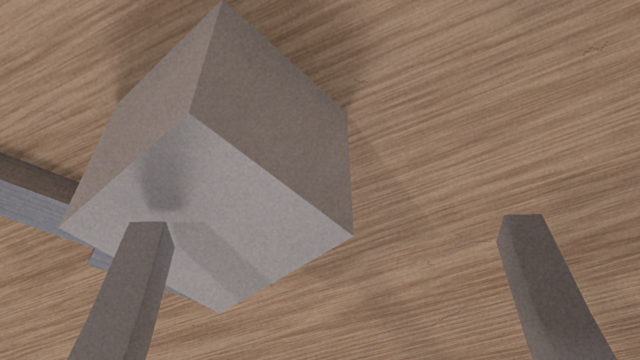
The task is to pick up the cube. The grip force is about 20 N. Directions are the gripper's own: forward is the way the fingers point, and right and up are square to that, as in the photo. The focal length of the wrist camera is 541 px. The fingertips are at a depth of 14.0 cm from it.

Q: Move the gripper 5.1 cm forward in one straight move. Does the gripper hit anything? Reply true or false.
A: true
